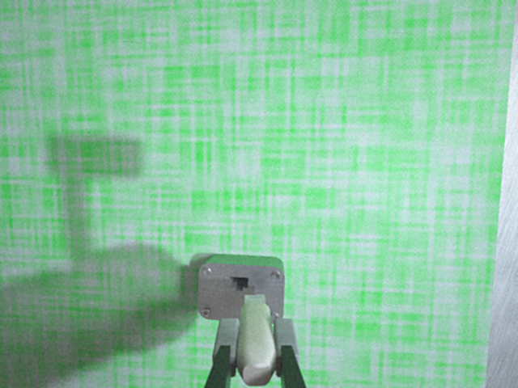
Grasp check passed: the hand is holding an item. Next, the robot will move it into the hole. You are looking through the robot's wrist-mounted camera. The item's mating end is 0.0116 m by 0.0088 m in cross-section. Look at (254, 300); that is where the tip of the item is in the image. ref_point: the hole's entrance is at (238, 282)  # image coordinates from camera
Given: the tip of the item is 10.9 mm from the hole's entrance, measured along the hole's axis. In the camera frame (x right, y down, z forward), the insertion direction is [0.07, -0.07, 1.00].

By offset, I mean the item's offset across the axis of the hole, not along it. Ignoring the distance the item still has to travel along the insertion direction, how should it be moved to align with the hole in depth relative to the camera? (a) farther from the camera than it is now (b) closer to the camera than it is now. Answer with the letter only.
b
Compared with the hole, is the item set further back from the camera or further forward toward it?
Further back
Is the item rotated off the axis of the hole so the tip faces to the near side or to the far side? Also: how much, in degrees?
2 degrees to the far side
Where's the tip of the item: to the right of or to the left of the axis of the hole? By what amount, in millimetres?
12.1 mm right
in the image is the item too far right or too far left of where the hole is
too far right
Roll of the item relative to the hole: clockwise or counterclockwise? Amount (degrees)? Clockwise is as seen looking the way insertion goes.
2 degrees counterclockwise
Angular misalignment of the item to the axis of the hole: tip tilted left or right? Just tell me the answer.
left
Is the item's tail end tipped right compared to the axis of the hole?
yes
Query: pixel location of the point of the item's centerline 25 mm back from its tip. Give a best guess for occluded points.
(255, 326)
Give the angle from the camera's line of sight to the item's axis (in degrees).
28
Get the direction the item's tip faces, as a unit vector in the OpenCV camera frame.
[-0.03, -0.06, 1.00]
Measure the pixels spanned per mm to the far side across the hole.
1.5
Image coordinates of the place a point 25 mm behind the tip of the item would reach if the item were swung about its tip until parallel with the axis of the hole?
(250, 326)
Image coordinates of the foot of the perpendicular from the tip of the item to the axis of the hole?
(236, 290)
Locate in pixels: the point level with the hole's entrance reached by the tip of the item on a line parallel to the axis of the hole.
(256, 291)
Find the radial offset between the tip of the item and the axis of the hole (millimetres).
12.4
